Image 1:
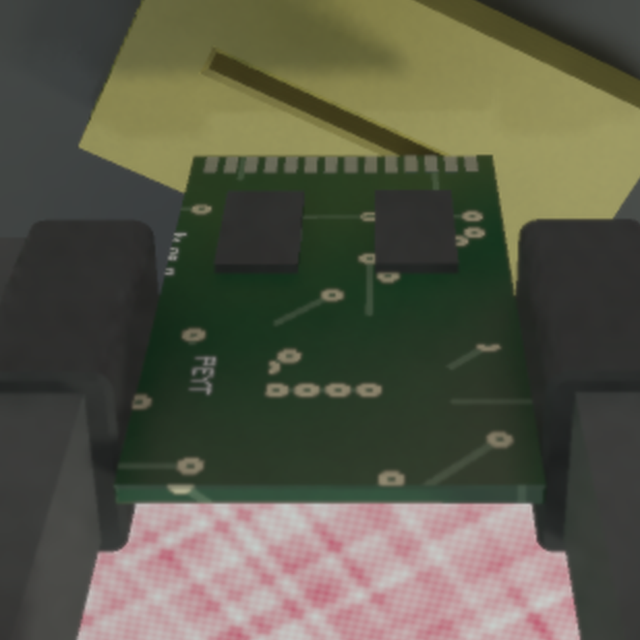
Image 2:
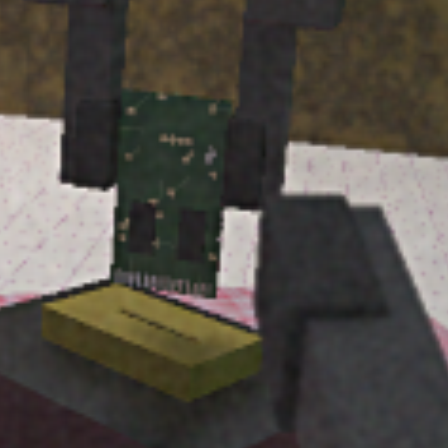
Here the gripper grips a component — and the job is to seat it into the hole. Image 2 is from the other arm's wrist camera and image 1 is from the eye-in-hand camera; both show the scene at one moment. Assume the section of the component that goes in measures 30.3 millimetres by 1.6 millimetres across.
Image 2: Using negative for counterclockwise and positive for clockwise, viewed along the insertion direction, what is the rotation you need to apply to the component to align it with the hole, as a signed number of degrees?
+27°
